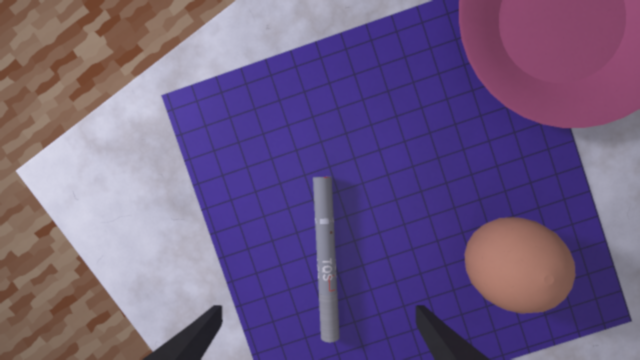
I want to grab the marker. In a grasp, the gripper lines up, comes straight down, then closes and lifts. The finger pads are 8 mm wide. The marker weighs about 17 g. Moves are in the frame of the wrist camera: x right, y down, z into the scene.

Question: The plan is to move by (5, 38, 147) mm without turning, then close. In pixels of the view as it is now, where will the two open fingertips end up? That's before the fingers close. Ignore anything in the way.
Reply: (281, 284) and (368, 284)

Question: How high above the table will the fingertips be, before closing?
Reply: 8 mm

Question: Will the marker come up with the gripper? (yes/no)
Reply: yes
